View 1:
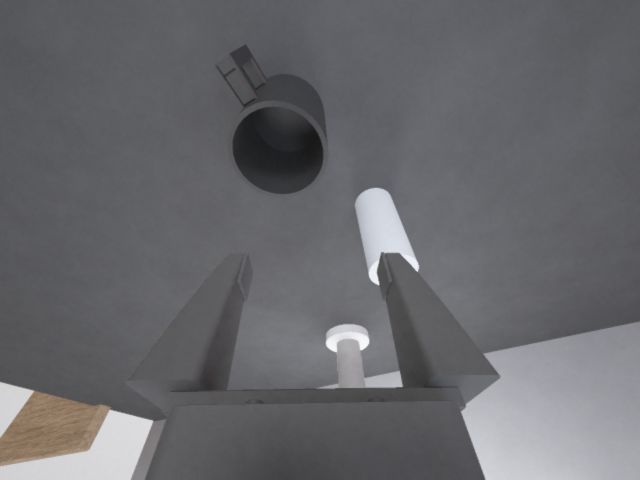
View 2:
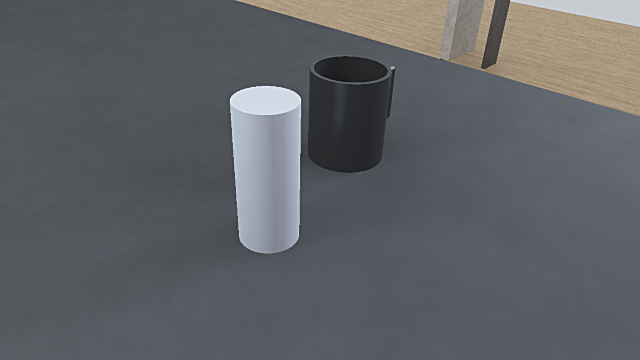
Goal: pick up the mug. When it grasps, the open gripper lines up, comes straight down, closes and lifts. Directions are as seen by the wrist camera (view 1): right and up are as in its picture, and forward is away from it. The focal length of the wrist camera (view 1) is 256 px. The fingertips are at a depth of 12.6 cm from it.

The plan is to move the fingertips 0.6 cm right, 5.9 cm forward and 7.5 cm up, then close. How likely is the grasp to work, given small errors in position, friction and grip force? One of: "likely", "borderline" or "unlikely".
borderline
